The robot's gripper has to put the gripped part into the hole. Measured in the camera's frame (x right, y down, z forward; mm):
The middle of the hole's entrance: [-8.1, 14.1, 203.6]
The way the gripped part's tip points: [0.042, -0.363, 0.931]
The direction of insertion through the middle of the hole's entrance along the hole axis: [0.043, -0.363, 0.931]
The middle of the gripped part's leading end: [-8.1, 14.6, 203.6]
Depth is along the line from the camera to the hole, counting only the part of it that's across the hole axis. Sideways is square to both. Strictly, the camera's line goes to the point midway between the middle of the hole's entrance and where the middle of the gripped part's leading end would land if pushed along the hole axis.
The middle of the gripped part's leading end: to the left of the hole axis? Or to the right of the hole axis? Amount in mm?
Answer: 0.1 mm right

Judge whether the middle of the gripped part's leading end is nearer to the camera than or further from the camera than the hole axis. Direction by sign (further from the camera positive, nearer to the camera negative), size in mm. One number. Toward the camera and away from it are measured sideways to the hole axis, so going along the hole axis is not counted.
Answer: +0.4

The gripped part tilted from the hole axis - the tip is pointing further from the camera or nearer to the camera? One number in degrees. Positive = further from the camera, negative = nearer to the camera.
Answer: 0.0

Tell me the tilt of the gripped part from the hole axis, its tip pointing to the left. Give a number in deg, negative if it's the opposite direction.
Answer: 0.0
